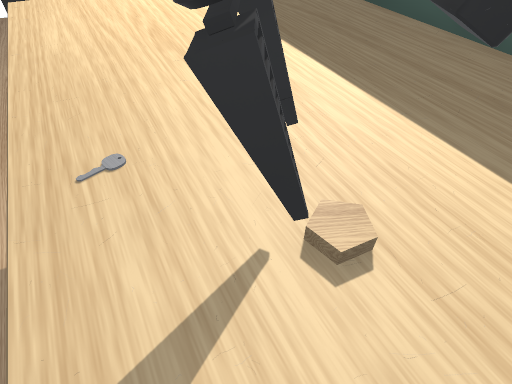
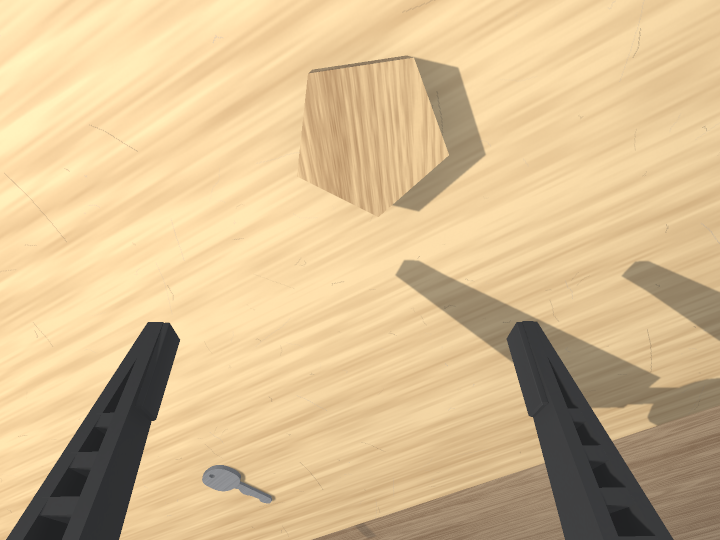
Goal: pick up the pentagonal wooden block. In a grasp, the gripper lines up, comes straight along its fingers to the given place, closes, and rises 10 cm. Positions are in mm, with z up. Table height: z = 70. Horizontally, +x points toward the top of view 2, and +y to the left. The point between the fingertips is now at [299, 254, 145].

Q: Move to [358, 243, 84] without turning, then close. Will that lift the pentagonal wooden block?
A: Yes.

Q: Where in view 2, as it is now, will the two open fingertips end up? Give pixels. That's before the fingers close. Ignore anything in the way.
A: [233, 88] and [512, 93]

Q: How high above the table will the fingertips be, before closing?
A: 14 mm

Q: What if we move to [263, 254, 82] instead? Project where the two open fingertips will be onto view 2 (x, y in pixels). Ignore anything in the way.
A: [241, 305] and [450, 305]

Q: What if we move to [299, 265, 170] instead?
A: [90, 396] and [500, 393]

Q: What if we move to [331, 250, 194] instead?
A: [31, 363] and [682, 360]

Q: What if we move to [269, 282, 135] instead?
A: [123, 382] and [407, 380]

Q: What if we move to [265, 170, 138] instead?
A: [441, 388] and [712, 386]

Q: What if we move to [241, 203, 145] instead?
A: [350, 450] and [615, 447]

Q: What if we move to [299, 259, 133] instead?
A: [174, 307] and [484, 307]
